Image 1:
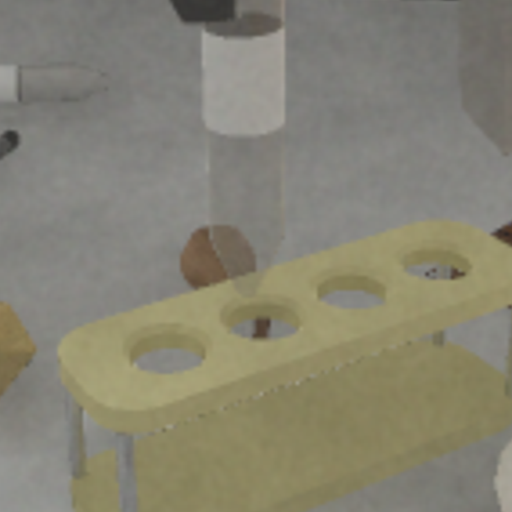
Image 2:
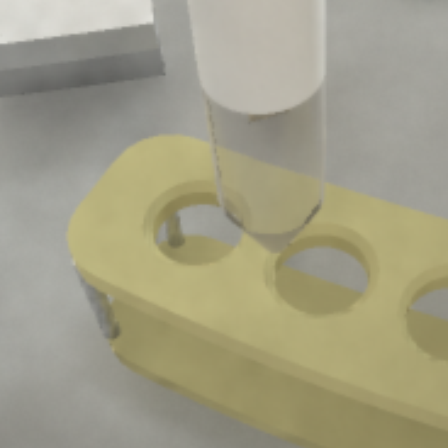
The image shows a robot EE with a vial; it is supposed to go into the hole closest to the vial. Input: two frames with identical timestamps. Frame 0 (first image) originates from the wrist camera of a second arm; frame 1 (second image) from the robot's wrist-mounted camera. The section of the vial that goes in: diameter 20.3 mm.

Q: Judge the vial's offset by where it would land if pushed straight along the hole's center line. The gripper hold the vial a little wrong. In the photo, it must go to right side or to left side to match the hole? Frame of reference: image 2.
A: Right side
